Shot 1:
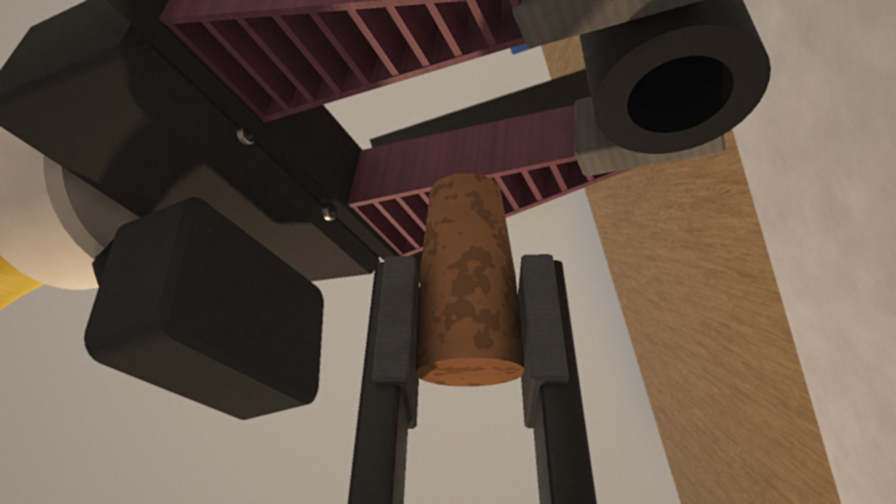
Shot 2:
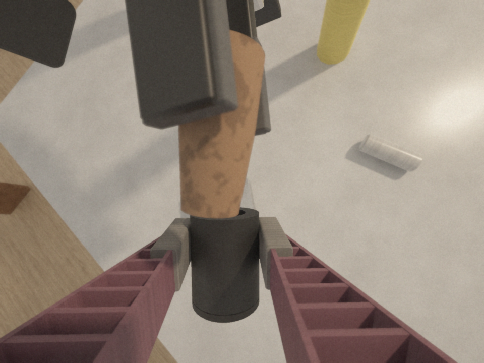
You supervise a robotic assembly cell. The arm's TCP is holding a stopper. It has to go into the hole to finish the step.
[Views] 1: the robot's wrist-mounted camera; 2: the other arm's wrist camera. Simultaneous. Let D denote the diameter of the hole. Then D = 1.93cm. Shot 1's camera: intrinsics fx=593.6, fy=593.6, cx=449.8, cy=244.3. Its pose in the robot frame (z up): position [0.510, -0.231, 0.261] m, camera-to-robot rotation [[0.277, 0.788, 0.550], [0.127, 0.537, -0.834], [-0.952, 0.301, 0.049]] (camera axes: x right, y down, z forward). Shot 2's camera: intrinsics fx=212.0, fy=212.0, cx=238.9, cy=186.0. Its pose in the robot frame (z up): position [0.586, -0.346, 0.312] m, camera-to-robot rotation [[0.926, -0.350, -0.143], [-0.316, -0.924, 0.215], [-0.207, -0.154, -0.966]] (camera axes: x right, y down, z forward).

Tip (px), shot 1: [465, 193]
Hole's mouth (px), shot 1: [679, 97]
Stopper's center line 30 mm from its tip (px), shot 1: [469, 332]
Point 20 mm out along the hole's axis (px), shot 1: [704, 177]
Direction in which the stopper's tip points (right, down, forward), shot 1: [-0.01, -0.89, 0.45]
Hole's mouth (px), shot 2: [224, 212]
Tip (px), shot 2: [210, 210]
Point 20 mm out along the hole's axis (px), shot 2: [224, 169]
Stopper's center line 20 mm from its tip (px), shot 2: [217, 130]
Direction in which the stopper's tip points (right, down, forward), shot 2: [-0.10, 0.99, 0.11]
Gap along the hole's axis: 9.1 mm
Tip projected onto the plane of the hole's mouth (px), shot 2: [210, 245]
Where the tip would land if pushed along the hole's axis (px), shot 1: [464, 159]
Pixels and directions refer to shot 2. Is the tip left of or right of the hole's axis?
Left
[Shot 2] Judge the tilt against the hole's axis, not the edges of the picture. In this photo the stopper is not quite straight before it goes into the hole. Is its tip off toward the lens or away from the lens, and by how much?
Away from the lens, 3°
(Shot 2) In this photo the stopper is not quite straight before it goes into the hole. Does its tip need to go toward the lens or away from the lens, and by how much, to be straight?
Toward the lens, 3°
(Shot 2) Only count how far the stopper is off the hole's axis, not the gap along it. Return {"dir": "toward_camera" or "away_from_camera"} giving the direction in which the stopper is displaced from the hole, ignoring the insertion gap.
{"dir": "toward_camera"}
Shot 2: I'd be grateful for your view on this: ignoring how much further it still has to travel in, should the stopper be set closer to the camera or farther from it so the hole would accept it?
farther
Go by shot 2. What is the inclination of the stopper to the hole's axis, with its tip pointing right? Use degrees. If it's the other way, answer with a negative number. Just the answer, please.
-6
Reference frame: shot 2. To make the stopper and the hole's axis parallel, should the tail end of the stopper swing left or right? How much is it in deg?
Left, 6 deg
